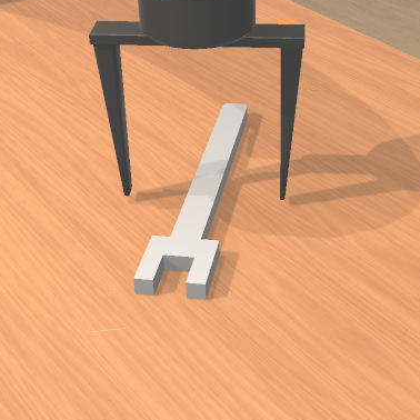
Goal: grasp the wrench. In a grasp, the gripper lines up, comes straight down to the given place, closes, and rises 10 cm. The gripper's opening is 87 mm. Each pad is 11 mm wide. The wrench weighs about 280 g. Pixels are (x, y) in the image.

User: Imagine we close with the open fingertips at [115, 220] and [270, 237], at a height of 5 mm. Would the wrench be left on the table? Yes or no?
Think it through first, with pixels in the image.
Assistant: Way in: clear.
The fingers overlap it by 4 mm from their tips.
Width at the pads: 16 mm
Once gripped, the pads press on it head-on.
Weight: about 280 g
Center of mass: [204, 194], 37 mm horizontally from the middle of where it's gripped
The pads can hold that.
Answer: No
